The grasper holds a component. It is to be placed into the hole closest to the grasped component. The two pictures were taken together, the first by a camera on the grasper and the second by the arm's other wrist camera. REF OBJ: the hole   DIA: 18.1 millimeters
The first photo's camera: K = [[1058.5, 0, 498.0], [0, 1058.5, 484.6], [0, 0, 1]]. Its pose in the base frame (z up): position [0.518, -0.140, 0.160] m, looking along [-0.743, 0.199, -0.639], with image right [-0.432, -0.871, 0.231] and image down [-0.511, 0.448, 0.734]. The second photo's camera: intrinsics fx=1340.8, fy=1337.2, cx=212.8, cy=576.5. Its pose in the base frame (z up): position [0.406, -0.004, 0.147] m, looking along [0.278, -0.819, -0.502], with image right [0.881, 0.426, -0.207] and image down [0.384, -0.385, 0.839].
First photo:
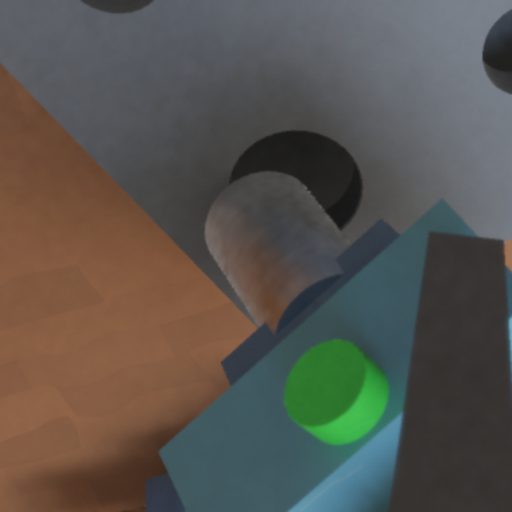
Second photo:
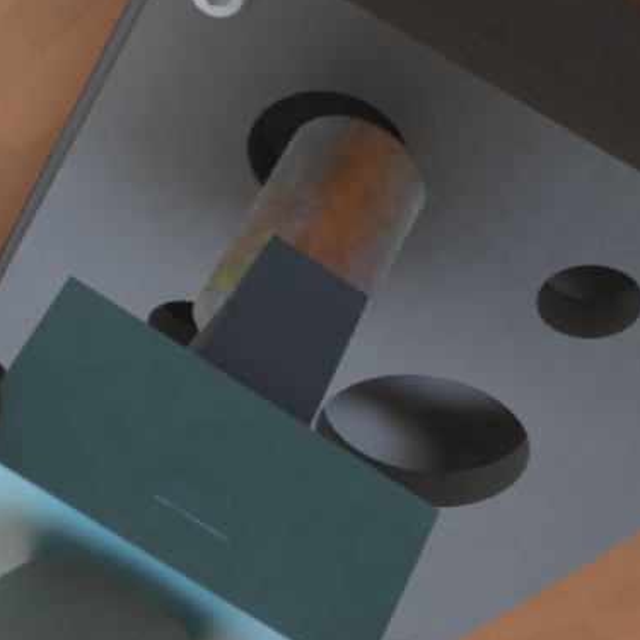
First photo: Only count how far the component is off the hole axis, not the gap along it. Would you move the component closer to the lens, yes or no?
Yes
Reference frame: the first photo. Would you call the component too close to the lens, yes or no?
No
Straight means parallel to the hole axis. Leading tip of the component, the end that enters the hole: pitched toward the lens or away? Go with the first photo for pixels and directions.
Toward the lens
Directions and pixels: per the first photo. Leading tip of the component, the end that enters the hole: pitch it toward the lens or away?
Away
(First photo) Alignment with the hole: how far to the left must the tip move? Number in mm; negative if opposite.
-5.7
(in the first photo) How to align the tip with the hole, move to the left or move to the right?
right
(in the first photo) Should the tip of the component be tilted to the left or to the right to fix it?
The tip should be tilted to the right.
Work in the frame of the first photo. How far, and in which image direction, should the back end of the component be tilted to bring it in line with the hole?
17° to the left
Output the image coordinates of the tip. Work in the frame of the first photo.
(259, 221)
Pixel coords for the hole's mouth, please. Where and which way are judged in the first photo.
(296, 191)
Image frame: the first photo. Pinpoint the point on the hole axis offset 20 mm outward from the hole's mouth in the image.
(313, 277)
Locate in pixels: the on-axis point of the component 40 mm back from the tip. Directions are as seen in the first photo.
(391, 407)
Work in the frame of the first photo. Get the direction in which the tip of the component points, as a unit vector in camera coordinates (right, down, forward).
[-0.51, -0.68, 0.54]
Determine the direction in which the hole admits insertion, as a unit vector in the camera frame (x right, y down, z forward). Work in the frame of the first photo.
[-0.23, -0.73, 0.64]
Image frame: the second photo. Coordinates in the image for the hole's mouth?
(326, 159)
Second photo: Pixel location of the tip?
(359, 168)
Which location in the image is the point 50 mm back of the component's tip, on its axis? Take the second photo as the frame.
(145, 548)
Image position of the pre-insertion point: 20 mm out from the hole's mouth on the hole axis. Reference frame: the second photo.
(295, 288)
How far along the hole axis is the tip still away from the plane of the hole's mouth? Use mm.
5.1 mm
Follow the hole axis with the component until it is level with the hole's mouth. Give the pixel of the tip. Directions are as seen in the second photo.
(366, 136)
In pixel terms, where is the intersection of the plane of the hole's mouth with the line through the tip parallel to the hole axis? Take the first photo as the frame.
(256, 200)
